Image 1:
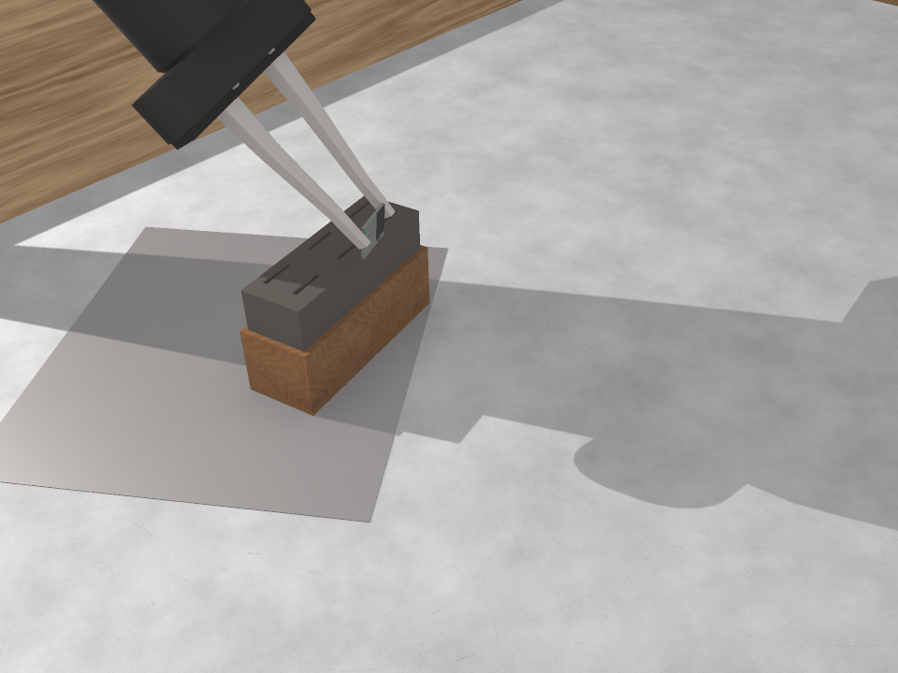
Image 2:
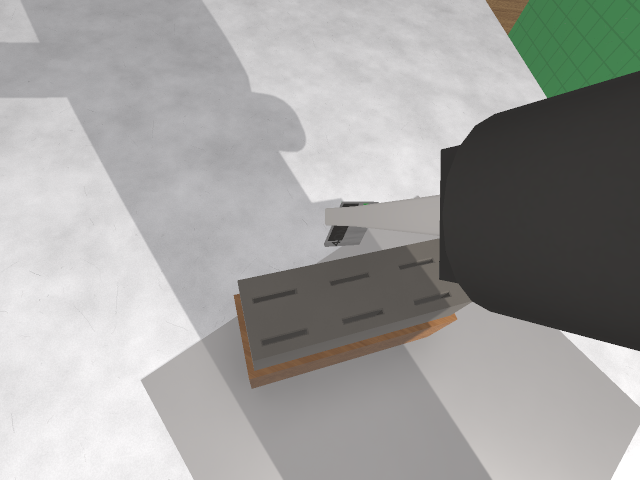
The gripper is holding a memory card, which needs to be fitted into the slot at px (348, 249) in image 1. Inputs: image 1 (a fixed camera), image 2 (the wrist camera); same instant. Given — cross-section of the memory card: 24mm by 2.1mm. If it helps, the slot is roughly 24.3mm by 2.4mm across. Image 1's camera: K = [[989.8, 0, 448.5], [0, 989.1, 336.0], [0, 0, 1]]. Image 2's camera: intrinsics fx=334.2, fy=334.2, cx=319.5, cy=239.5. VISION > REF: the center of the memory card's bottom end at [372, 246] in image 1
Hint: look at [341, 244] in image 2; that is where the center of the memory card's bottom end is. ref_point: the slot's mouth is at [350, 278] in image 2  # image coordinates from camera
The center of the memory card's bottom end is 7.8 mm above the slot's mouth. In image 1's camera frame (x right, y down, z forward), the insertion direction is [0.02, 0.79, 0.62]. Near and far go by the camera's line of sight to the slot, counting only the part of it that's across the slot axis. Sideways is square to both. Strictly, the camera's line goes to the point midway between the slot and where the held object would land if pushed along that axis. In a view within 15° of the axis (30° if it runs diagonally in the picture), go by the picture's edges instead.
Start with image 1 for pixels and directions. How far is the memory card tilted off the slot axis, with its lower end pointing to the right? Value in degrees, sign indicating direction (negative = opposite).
-3.1
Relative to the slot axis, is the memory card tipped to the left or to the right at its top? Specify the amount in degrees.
Right, 3.1°
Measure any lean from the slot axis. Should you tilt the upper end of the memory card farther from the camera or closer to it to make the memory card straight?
farther
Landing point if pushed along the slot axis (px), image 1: [373, 256]
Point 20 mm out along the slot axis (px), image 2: [358, 264]
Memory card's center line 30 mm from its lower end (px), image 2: [360, 205]
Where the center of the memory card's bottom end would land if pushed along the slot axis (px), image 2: [339, 250]
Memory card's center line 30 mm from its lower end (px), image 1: [373, 217]
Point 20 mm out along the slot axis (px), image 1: [346, 223]
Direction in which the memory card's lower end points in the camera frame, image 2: [-0.30, 0.72, 0.62]
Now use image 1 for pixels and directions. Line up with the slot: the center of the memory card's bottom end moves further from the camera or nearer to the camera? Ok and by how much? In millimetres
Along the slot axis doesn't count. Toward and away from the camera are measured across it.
Further, 11 mm
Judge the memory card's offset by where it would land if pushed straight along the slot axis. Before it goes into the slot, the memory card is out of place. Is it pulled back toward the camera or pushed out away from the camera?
Pulled back
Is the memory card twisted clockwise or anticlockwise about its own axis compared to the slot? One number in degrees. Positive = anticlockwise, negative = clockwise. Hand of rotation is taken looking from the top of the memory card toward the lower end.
+1.6
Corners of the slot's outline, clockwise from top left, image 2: [330, 281], [368, 272], [369, 276], [331, 284]
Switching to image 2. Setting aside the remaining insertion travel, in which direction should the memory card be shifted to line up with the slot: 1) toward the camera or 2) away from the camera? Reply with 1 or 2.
1
